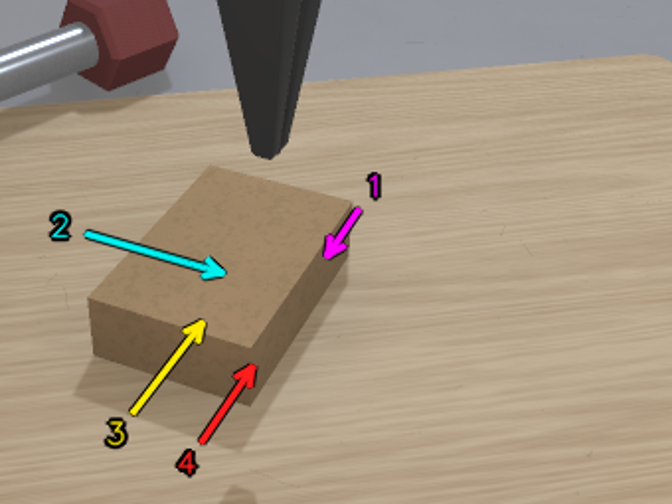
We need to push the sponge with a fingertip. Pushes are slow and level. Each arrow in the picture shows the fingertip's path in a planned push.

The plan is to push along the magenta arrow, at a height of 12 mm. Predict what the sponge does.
It slides, and turns clockwise by about 10° (seen from above).

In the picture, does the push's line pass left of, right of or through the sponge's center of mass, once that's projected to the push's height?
Right of it

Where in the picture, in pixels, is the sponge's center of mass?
[228, 275]

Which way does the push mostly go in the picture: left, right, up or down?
down

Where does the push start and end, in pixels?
From [358, 210] to [327, 255]
